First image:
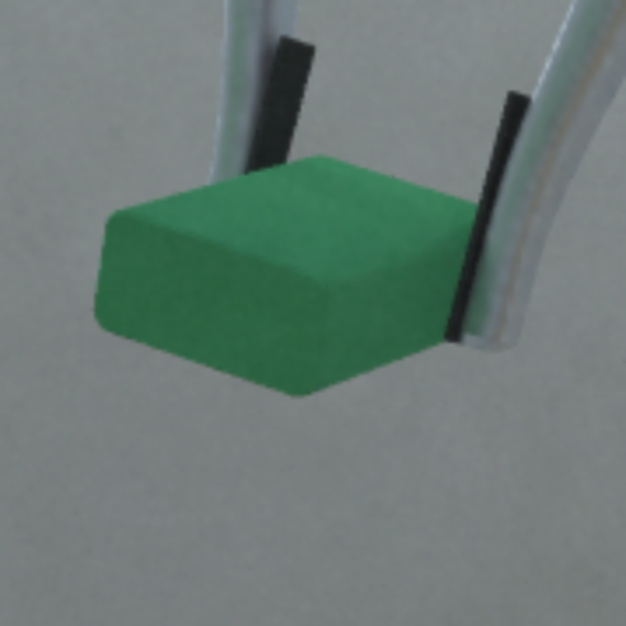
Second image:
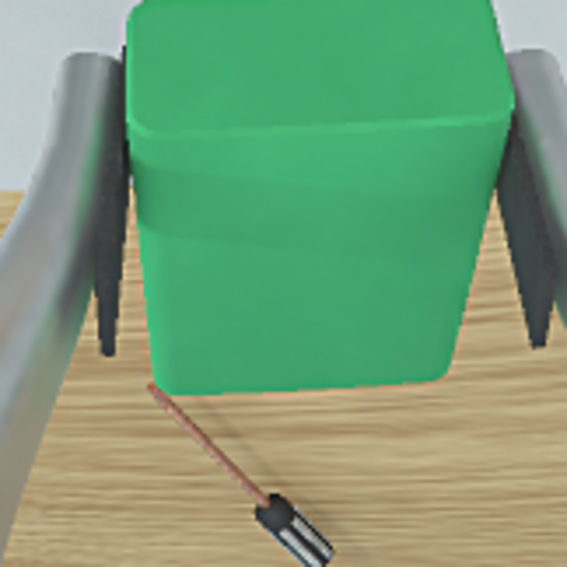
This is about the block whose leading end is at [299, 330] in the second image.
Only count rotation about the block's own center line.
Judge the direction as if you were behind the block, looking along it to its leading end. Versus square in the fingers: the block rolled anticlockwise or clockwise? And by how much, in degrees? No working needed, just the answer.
3° anticlockwise
